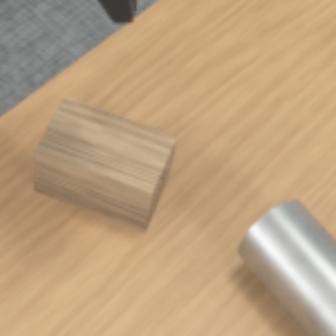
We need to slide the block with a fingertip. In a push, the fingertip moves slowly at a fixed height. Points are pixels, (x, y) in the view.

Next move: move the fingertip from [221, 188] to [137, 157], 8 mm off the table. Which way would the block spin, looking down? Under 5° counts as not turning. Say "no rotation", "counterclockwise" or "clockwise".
counterclockwise
